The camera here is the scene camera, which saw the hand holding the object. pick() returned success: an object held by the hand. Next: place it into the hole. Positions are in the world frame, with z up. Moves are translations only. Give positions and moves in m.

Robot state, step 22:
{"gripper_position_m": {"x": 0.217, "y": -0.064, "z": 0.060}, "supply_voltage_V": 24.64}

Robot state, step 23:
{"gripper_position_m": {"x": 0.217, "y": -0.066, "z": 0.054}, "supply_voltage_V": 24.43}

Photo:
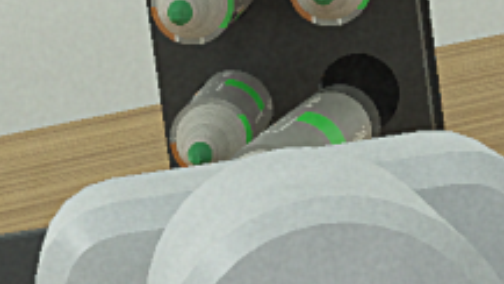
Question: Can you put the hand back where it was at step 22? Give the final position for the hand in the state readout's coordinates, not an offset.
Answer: {"x": 0.217, "y": -0.064, "z": 0.060}
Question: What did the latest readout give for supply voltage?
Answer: 24.43 V
